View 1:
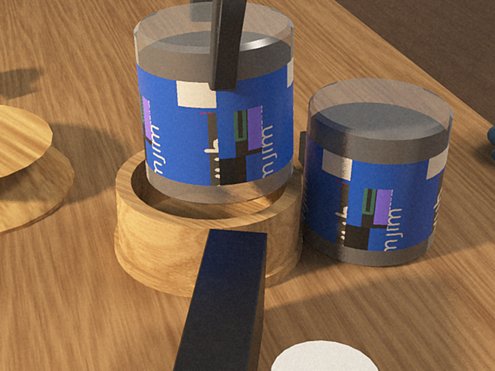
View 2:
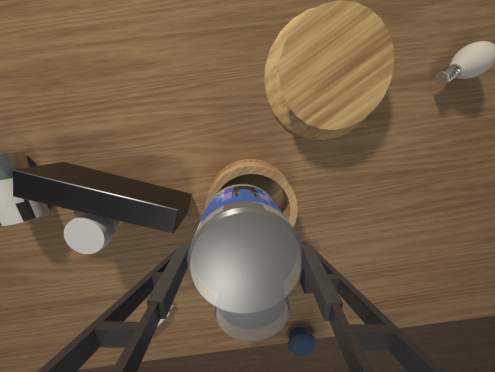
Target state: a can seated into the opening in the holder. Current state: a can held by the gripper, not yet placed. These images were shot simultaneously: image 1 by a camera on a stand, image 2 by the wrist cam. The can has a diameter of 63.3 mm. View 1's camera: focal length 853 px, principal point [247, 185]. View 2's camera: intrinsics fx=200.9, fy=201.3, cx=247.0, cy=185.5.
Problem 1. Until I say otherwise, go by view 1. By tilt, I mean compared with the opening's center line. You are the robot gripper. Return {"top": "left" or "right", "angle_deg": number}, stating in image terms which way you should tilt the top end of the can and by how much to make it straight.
{"top": "right", "angle_deg": 3}
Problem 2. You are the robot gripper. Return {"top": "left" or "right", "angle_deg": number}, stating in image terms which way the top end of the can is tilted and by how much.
{"top": "left", "angle_deg": 3}
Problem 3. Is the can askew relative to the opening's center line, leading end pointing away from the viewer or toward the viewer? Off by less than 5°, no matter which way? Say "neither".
neither
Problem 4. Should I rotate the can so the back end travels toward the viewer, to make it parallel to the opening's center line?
yes
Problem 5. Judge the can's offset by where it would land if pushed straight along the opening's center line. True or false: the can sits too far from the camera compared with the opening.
False
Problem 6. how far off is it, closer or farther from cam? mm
closer, 7.9 mm
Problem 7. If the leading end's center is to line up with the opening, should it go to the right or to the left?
left
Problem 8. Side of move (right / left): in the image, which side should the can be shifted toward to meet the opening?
Left
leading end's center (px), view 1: [220, 171]
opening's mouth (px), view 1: [209, 178]
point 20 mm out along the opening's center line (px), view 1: [209, 138]
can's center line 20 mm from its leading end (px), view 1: [218, 129]
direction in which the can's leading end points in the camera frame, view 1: [0.03, 0.88, 0.47]
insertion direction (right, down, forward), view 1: [-0.03, 0.87, 0.49]
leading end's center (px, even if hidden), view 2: [242, 219]
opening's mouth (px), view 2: [251, 212]
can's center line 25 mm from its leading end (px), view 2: [243, 232]
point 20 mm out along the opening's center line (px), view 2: [252, 221]
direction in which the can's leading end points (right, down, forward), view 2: [-0.07, -0.20, 0.98]
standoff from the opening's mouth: 7.8 mm
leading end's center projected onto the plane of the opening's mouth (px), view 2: [242, 216]
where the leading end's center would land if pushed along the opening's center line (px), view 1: [220, 187]
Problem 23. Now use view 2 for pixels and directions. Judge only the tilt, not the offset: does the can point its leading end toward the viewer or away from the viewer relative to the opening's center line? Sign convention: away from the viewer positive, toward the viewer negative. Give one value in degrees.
3
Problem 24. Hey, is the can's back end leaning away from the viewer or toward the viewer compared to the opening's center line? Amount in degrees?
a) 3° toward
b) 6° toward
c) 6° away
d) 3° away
a
